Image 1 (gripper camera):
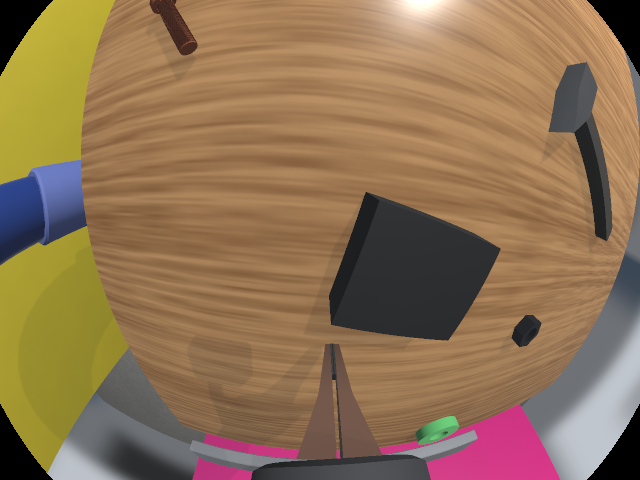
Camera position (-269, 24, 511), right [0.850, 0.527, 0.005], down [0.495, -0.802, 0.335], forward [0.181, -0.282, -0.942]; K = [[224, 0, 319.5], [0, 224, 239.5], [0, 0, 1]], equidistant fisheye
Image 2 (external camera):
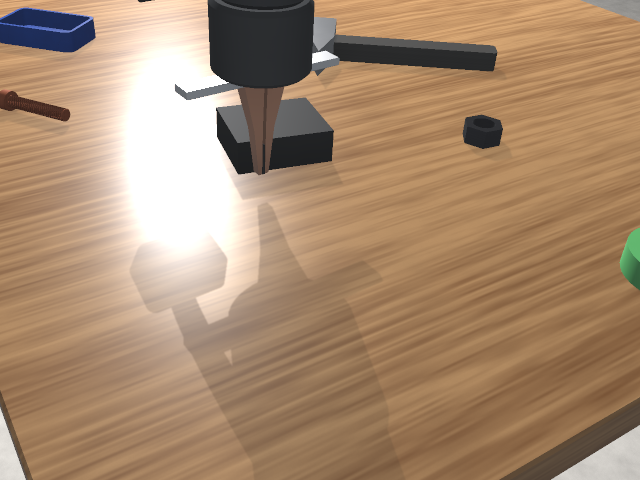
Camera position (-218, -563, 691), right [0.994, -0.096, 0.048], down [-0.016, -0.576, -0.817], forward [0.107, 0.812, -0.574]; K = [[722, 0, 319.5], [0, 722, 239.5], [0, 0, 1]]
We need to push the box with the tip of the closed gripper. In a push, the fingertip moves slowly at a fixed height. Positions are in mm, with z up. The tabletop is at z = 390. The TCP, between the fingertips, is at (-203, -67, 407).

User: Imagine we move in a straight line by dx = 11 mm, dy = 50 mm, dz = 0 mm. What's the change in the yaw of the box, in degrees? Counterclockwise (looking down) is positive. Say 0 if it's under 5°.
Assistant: 0

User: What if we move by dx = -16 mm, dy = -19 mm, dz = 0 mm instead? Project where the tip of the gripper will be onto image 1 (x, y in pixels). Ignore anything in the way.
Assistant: (296, 353)

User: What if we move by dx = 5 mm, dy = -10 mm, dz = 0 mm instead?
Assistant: (329, 356)

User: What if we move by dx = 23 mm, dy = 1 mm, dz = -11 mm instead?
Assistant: (357, 344)
